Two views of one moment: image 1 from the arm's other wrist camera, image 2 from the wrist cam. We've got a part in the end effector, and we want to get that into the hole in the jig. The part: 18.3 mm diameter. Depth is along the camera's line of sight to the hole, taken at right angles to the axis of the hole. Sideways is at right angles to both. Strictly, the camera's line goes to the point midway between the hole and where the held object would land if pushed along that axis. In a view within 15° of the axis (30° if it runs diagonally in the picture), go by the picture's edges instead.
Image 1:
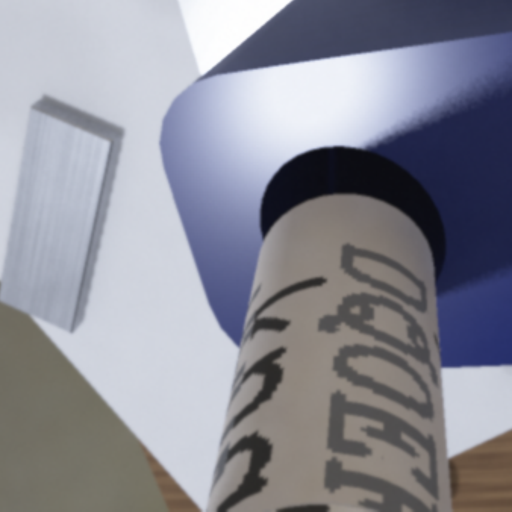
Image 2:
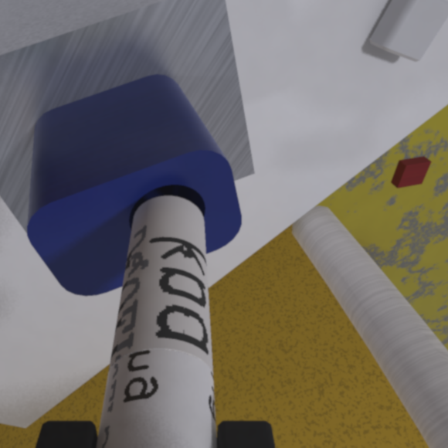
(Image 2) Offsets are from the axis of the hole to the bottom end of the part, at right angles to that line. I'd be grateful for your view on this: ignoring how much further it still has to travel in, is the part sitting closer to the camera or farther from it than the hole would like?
closer

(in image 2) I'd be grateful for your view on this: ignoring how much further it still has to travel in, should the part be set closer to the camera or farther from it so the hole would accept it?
farther

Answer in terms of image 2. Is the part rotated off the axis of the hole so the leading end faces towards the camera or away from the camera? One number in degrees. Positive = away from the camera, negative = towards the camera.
4

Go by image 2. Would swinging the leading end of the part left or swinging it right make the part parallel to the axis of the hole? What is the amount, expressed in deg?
Left, 15°
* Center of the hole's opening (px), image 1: (350, 234)
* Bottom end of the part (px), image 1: (346, 269)
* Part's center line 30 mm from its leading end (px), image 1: (331, 486)
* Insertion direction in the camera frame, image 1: [0.26, -0.36, 0.90]
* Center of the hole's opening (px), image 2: (168, 216)
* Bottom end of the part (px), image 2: (168, 222)
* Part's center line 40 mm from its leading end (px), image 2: (160, 375)
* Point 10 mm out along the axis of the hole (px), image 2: (177, 242)
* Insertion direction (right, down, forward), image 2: [-0.26, -0.55, 0.79]
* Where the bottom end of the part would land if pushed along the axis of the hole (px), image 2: (165, 212)
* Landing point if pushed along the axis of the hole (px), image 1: (357, 248)

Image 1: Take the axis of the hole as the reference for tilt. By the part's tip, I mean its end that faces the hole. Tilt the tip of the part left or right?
Right

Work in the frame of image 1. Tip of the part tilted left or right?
Left
